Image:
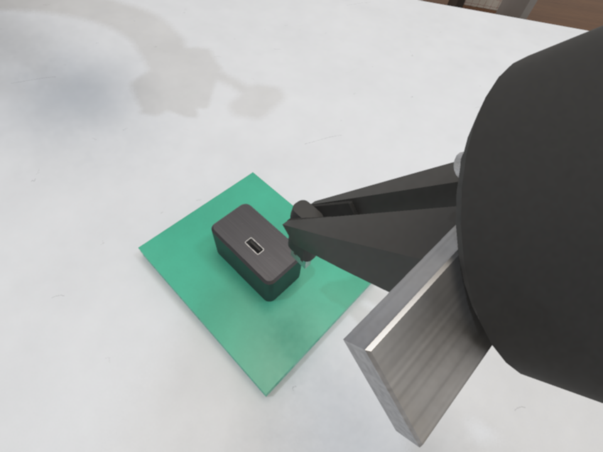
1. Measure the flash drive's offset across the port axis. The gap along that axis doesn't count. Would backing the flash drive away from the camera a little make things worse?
No
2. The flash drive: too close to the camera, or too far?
Too close
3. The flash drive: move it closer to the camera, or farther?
Farther
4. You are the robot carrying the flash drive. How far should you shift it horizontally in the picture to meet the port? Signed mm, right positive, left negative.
-28.3 mm
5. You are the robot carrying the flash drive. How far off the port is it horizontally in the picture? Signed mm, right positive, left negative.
+28.3 mm
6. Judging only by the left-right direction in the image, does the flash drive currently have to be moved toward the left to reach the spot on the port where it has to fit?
Yes
